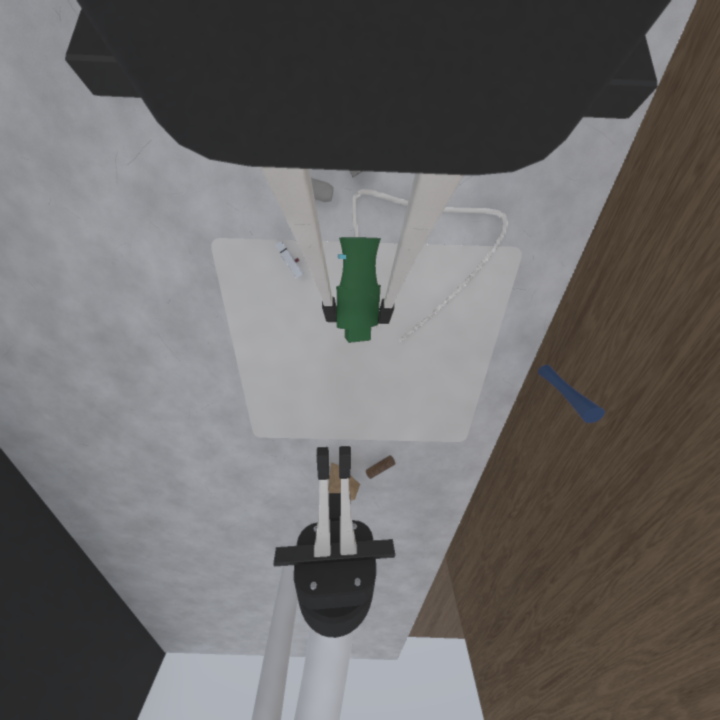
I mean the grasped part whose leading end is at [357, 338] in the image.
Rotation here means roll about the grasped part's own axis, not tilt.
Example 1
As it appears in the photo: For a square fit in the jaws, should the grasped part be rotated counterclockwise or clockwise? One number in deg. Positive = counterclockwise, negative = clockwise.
-19
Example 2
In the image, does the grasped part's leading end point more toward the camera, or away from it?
away
